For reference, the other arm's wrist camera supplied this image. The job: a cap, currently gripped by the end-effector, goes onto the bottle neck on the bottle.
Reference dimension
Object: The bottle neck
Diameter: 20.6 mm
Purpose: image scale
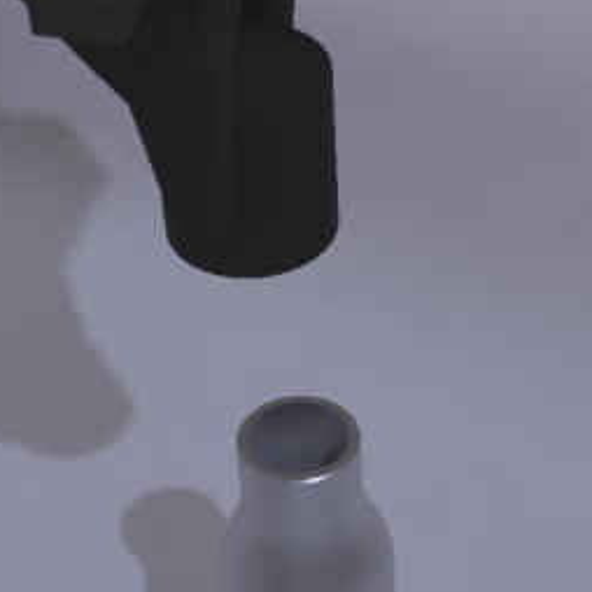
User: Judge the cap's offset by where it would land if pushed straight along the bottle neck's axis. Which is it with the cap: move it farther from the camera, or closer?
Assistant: Move it closer to the camera, 1.5 mm.
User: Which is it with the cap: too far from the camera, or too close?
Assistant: Too far from the camera, 1.5 mm.
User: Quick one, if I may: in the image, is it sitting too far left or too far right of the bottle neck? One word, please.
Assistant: left
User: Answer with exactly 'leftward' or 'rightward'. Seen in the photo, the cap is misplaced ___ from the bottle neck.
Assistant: leftward
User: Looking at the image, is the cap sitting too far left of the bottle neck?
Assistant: Yes
